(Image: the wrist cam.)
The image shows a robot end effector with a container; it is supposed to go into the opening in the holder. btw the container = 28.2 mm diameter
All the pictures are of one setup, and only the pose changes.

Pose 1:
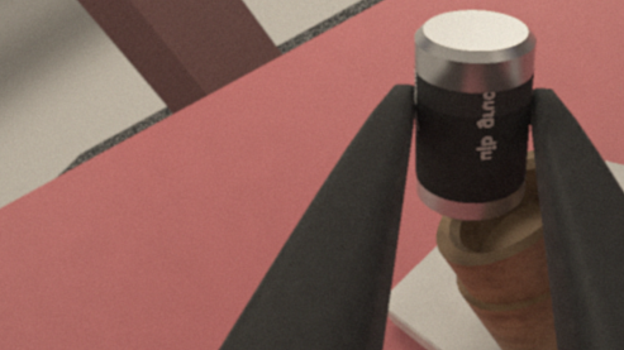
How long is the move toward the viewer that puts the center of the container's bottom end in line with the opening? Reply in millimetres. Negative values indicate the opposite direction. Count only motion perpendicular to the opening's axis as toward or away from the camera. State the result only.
2.9
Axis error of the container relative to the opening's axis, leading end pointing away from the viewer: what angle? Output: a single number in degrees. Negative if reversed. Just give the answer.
12
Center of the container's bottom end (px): (469, 192)
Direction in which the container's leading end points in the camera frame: [-0.03, 0.88, 0.48]

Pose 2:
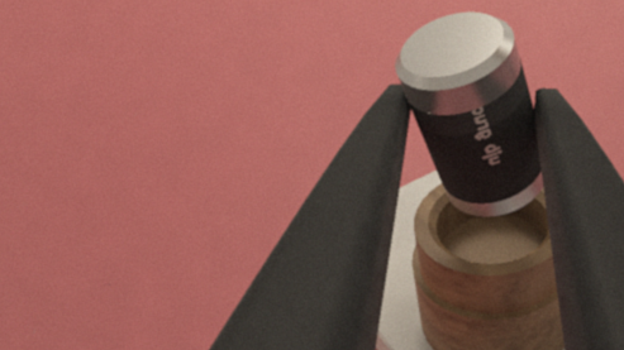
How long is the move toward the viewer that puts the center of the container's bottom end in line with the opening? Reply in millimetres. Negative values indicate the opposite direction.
0.0
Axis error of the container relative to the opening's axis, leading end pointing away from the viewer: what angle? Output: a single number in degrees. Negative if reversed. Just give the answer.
7
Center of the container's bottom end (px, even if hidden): (498, 180)
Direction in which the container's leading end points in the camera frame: [0.26, 0.75, 0.61]

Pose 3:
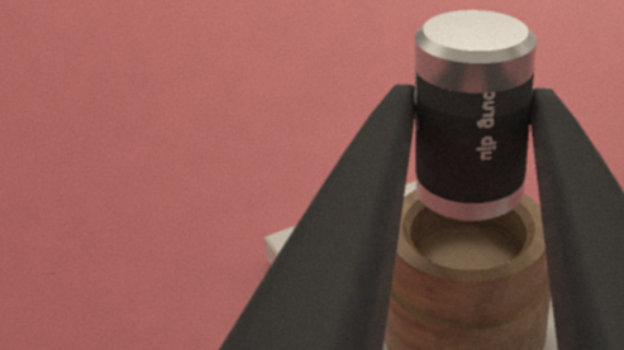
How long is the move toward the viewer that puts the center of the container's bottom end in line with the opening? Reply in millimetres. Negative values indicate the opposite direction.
0.0
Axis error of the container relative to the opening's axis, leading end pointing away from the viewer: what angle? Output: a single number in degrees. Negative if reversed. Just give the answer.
0
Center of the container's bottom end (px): (469, 192)
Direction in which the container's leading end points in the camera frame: [-0.03, 0.88, 0.48]

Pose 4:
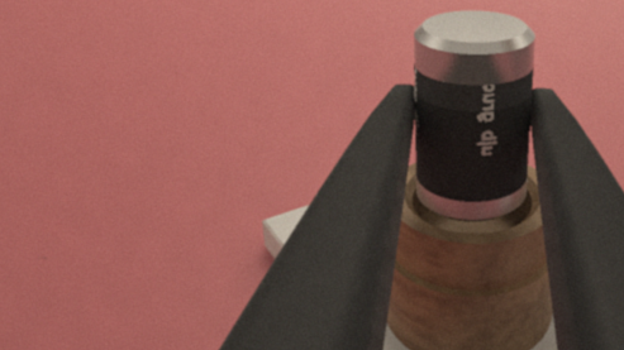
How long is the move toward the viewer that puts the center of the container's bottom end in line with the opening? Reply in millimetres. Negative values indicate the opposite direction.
-2.3
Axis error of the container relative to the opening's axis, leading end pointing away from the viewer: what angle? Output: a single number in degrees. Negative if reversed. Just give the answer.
-2
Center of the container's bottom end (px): (471, 195)
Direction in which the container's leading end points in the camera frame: [-0.02, 0.91, 0.40]

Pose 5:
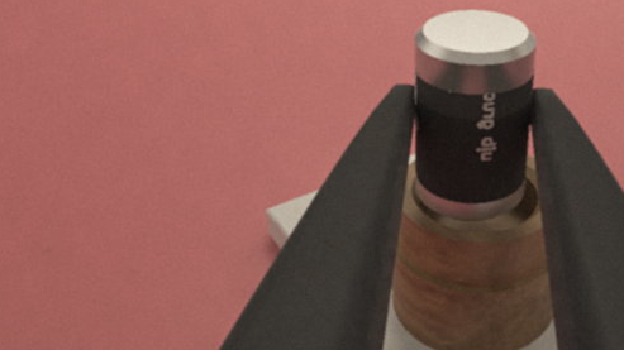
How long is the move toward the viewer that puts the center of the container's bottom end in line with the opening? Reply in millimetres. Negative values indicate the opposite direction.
-1.9
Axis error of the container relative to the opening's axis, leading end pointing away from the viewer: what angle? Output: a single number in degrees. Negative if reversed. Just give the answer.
0
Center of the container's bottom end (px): (469, 191)
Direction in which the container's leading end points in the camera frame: [-0.03, 0.87, 0.49]

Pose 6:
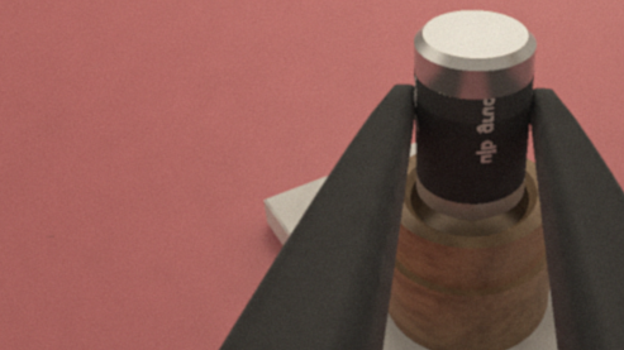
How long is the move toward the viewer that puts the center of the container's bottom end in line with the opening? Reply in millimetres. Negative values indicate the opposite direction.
0.0
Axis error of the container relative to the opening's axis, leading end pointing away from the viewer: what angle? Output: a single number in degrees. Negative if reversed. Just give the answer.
0
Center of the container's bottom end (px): (470, 189)
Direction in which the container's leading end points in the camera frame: [-0.02, 0.85, 0.53]

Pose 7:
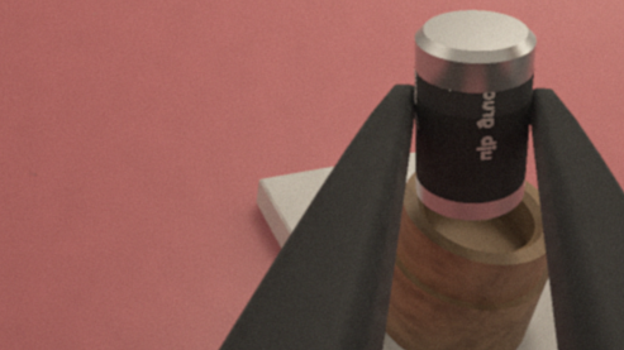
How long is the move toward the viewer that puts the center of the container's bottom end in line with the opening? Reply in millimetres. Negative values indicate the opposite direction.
-5.8
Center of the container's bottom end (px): (469, 192)
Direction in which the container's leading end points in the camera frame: [-0.03, 0.88, 0.48]

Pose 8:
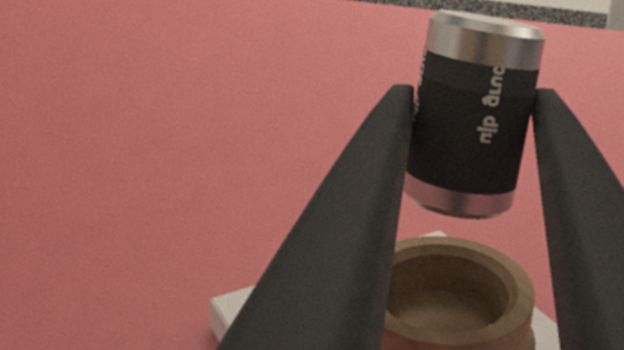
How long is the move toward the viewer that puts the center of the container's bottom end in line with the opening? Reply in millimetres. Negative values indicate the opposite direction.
12.7
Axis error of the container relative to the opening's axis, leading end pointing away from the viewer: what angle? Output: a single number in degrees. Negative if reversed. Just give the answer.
-10
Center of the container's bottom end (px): (455, 200)
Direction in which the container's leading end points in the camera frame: [-0.18, 0.97, 0.18]
